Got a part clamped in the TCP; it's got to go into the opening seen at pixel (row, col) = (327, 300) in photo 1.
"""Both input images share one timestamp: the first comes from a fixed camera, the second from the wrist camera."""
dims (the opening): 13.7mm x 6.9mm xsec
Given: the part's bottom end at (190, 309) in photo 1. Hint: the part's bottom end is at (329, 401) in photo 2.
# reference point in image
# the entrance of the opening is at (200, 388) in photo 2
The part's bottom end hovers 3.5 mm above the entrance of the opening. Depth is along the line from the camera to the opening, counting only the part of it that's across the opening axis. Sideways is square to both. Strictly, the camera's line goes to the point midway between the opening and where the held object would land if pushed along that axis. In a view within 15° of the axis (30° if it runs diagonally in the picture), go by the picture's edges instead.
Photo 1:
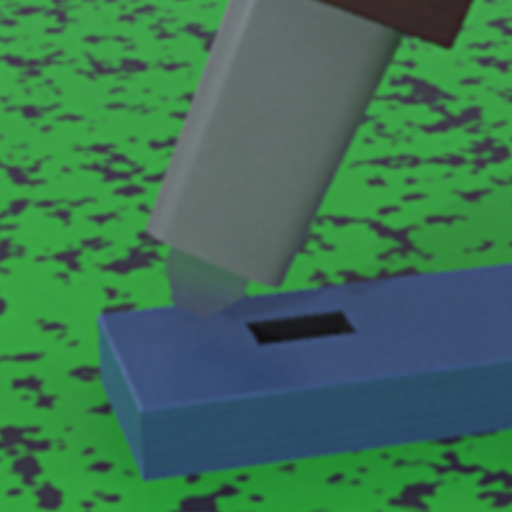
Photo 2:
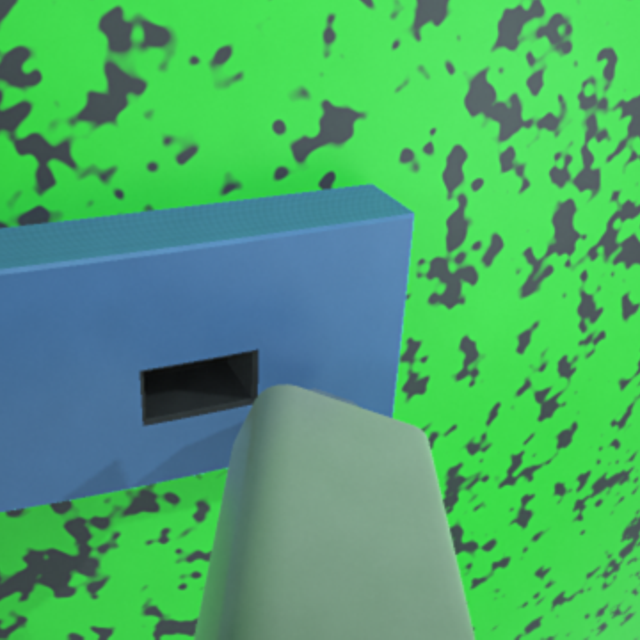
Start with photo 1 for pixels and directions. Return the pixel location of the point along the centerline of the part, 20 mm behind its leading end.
(243, 187)
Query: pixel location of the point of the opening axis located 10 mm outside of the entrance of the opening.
(299, 265)
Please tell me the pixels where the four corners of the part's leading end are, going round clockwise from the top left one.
(175, 301), (207, 314), (206, 318), (173, 304)
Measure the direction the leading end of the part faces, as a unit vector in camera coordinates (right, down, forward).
[-0.39, 0.89, 0.25]
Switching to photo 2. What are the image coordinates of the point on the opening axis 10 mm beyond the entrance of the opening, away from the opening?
(230, 435)
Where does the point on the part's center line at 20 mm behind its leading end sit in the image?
(331, 512)
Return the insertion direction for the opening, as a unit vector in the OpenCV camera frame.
[-0.43, -0.31, 0.85]
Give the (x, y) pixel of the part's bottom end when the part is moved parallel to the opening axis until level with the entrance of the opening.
(317, 387)
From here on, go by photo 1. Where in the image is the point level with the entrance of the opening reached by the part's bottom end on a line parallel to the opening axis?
(191, 331)
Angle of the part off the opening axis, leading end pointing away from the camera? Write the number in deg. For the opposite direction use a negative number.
-9
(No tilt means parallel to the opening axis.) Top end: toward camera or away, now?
away
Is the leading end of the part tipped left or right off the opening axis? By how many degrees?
24° left
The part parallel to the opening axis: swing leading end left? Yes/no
no
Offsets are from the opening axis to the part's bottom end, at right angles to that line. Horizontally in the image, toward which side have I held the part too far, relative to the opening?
The left.
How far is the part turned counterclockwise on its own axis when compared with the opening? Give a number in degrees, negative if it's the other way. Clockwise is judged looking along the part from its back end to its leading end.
-20
